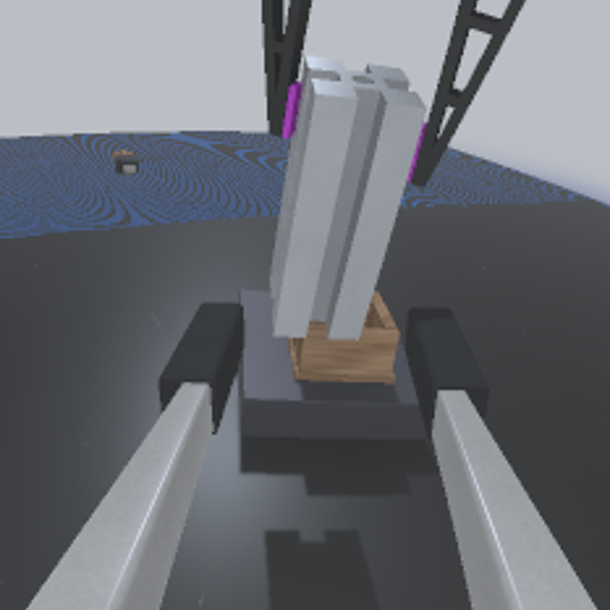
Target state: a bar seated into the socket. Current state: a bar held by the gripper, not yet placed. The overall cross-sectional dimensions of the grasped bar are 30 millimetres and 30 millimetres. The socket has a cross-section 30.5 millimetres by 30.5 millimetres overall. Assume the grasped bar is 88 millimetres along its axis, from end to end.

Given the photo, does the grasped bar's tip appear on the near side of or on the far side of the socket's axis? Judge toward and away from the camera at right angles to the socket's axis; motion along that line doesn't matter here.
Near side
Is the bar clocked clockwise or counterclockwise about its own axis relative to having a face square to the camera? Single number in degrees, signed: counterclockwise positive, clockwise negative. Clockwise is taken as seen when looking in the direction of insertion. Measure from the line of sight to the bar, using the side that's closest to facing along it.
+14.2
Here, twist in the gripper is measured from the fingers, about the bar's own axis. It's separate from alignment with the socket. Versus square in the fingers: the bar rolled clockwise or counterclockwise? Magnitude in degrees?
Counterclockwise, 29.1°
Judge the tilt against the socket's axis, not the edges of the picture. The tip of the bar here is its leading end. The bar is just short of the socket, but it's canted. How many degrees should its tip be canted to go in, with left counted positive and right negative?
-3.8°
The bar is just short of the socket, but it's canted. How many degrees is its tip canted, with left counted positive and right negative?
+3.8°
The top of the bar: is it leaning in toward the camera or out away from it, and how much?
In toward the camera, 16.8 degrees
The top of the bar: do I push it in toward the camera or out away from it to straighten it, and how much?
Out away from the camera, 16.8 degrees
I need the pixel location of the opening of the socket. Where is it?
(345, 308)
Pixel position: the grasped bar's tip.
(312, 308)
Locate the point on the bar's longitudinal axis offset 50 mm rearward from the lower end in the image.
(338, 191)
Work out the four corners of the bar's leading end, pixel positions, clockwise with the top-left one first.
(269, 278), (346, 283), (358, 339), (273, 336)
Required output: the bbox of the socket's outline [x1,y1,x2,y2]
[305, 290, 388, 327]
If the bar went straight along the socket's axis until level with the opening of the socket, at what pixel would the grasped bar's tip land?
(308, 338)
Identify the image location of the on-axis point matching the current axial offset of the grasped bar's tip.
(349, 280)
